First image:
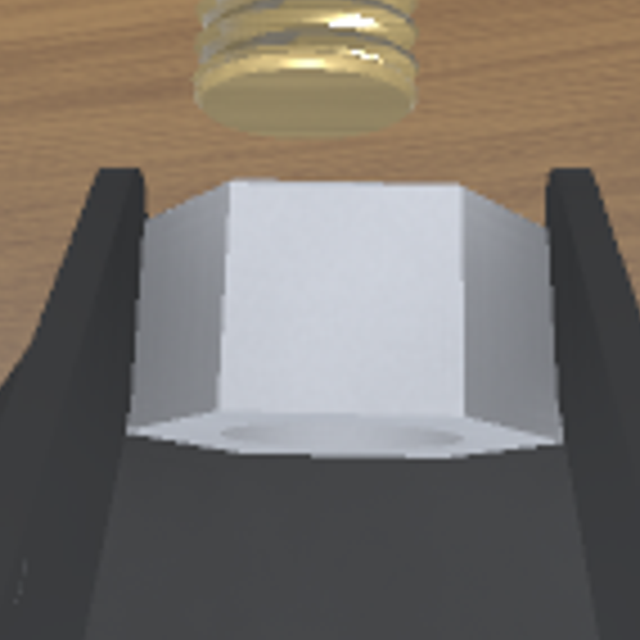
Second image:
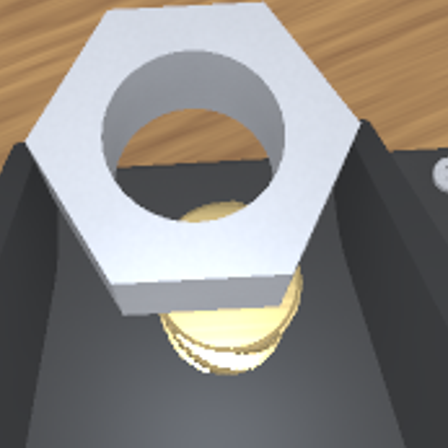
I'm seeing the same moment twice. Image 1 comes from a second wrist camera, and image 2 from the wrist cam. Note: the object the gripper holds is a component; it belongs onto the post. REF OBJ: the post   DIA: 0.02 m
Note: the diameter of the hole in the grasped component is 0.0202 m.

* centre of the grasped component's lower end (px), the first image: [346, 225]
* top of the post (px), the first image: [305, 105]
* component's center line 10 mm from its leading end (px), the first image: [344, 346]
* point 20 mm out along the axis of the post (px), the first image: [301, 354]
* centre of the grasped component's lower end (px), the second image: [194, 182]
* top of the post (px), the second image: [226, 274]
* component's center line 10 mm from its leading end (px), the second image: [193, 154]
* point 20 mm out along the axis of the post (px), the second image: [229, 240]
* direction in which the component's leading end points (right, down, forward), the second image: [0.01, 0.46, 0.89]
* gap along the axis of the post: 7.3 mm
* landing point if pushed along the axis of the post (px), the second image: [195, 197]
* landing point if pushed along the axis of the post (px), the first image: [346, 144]
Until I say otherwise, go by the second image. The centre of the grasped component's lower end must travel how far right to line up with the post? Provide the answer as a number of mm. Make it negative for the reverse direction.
4.1
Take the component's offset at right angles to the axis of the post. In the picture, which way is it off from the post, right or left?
left
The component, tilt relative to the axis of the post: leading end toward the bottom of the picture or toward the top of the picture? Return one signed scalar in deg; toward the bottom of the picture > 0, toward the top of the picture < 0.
3
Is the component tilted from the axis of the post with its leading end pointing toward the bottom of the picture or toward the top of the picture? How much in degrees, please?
3° down
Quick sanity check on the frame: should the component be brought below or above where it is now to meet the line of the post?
Below
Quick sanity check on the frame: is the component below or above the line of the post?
Above
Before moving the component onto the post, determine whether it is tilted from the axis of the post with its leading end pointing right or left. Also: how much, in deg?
1° left
